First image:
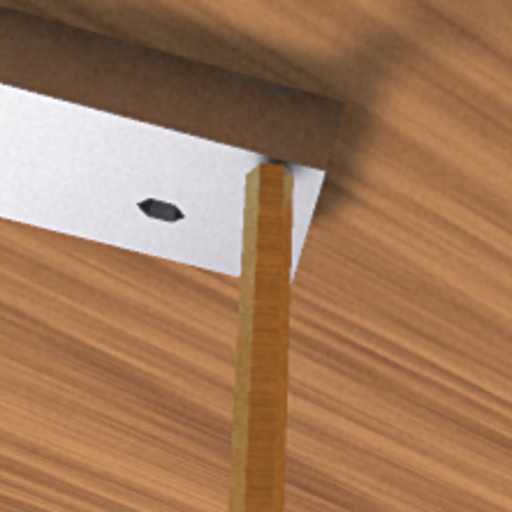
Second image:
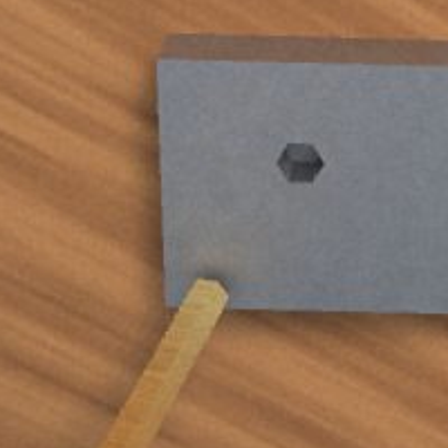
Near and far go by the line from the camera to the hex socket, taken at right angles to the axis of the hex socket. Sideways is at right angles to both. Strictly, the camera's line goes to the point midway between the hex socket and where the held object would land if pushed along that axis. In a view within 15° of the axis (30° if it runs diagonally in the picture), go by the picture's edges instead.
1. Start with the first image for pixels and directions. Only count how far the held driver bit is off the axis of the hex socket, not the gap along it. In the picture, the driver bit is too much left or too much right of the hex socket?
Too much right

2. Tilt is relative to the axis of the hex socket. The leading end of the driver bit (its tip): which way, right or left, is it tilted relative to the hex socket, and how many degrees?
Left, 12°

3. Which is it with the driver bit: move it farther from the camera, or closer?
Move it farther from the camera, 14.2 mm.

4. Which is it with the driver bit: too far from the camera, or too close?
Too close to the camera, 14.2 mm.

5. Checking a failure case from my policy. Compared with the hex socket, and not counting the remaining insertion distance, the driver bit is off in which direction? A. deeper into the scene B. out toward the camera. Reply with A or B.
B

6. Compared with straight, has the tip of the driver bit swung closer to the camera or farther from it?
farther

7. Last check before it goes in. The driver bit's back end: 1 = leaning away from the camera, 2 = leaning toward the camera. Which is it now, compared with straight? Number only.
2
